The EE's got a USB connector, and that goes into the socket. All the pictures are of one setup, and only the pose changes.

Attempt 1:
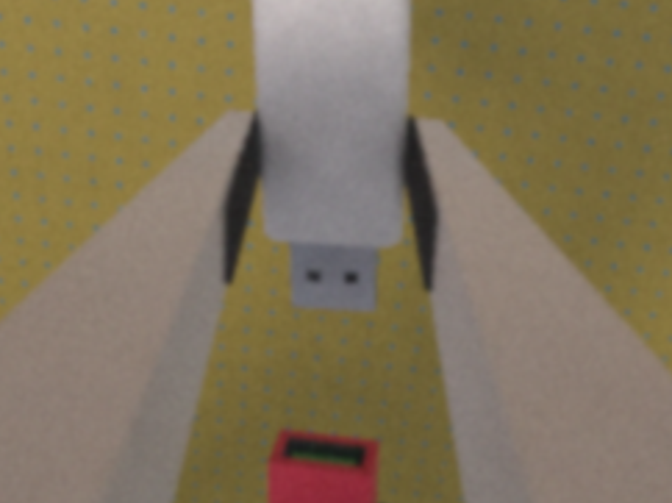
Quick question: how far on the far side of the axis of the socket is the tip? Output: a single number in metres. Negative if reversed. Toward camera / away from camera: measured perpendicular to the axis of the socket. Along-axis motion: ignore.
0.004

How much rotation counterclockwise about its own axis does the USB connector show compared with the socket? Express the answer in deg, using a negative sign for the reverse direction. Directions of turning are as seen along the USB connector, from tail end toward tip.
4

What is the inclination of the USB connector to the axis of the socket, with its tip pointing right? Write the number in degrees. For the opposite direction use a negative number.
1

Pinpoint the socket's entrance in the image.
(324, 451)

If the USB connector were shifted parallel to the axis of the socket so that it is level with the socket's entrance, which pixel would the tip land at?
(332, 432)

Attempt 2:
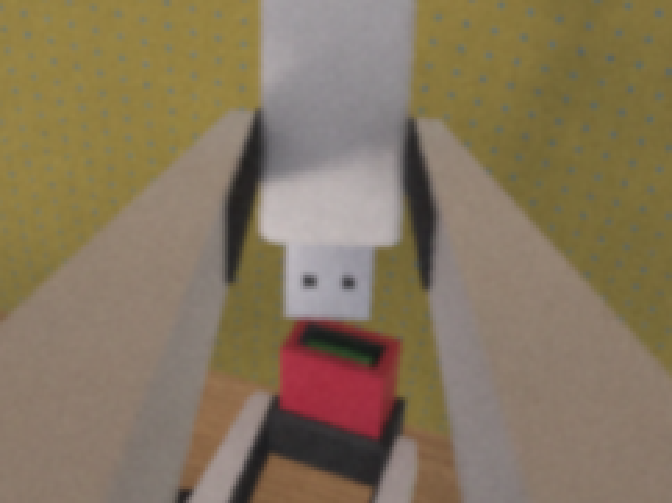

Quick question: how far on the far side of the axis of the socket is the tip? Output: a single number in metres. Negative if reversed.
0.001

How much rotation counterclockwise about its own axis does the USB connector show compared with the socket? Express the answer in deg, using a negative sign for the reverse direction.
20

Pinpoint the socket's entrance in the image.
(342, 344)

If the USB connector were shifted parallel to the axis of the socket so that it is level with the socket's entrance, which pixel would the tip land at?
(326, 339)

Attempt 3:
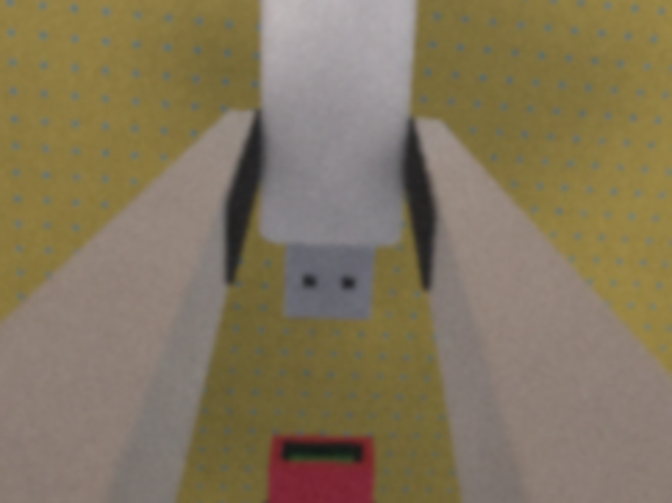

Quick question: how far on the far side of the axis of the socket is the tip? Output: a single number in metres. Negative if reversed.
0.000

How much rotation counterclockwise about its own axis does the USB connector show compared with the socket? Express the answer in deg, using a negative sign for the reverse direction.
0

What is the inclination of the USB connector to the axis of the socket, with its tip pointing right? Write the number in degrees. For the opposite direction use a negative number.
0

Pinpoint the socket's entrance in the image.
(322, 451)

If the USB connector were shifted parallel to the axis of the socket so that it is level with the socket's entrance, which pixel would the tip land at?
(322, 451)

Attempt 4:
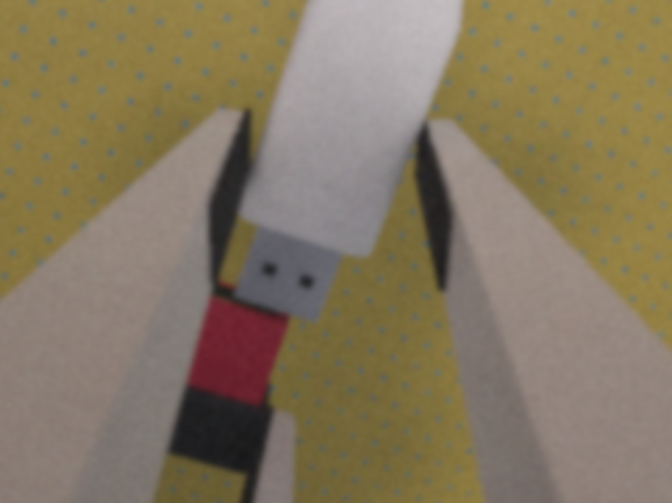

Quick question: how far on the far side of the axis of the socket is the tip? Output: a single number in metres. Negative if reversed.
0.000

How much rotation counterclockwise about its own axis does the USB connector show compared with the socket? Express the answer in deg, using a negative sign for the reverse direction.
0

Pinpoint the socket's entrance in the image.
(236, 296)

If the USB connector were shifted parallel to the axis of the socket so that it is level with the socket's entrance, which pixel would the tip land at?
(273, 310)

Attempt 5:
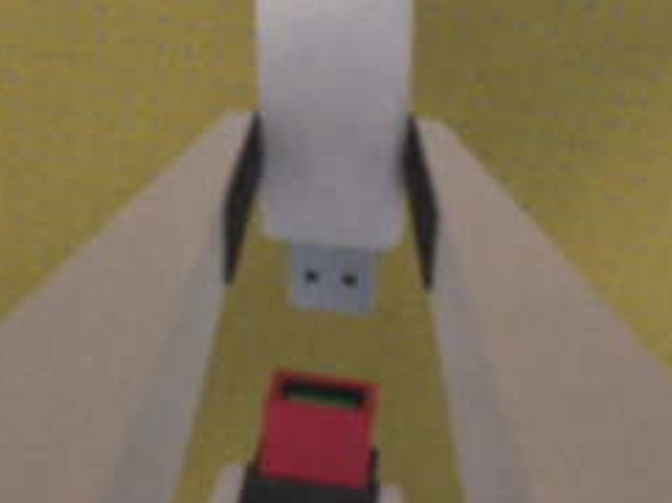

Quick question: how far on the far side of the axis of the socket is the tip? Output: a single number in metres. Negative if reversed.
0.006

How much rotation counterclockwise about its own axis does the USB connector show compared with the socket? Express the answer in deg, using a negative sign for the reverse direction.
-2

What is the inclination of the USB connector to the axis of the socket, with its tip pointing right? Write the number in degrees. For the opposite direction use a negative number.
5

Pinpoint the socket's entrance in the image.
(322, 393)

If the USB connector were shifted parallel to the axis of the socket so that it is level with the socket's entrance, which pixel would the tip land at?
(326, 368)

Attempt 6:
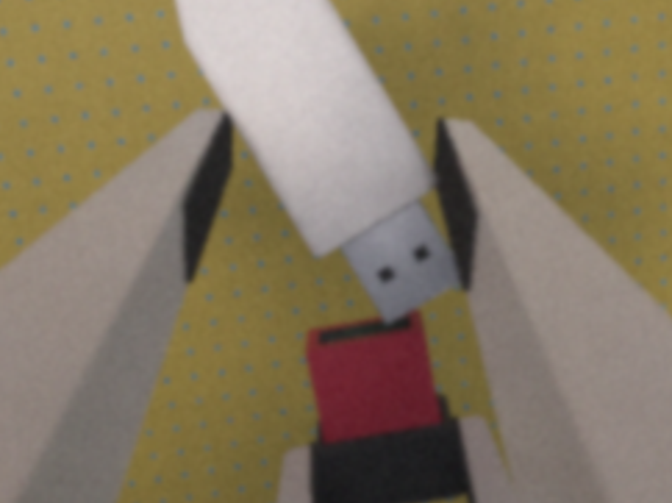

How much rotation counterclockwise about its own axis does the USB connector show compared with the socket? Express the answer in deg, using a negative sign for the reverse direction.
0

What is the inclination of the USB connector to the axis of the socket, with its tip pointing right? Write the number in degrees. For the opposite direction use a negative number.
21

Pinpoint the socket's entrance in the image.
(364, 329)

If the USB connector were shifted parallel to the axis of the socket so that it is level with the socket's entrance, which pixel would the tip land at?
(430, 318)

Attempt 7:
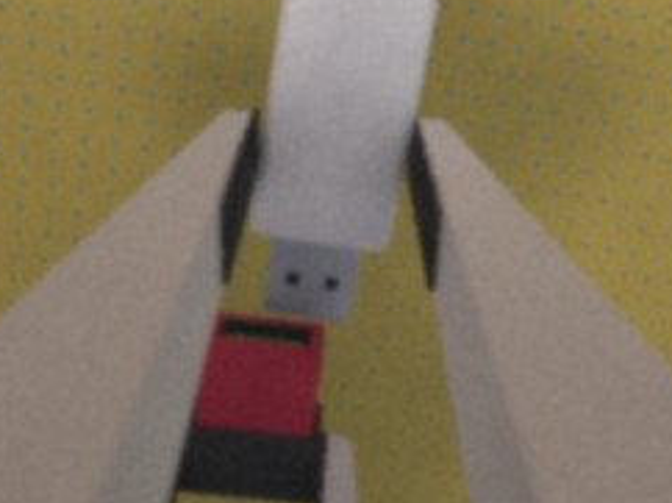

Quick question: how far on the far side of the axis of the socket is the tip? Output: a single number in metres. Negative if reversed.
0.006

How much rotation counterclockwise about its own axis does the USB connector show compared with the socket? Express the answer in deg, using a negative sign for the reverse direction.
1

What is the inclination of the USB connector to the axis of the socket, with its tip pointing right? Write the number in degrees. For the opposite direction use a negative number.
-2

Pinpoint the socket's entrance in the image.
(266, 331)

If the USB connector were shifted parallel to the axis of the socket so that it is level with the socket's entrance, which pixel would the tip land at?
(305, 313)

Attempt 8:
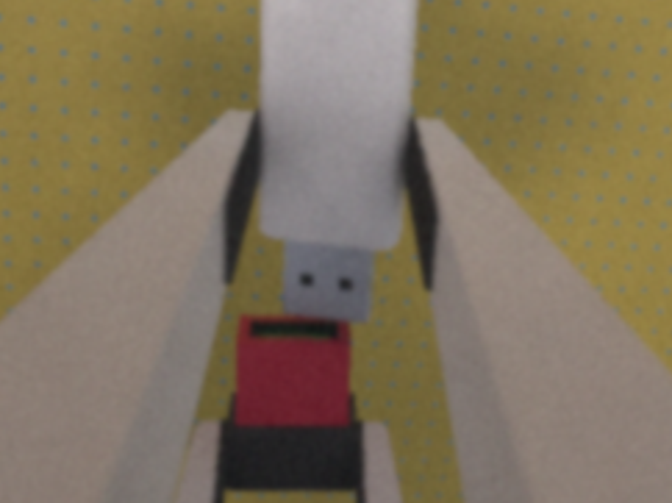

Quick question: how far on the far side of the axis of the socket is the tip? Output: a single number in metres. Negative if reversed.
0.002

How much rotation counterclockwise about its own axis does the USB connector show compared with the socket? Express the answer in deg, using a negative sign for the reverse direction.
-13

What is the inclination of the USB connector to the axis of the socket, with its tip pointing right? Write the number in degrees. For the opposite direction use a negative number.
0

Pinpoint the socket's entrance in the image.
(294, 329)

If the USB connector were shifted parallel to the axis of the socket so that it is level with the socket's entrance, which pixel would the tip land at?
(327, 322)
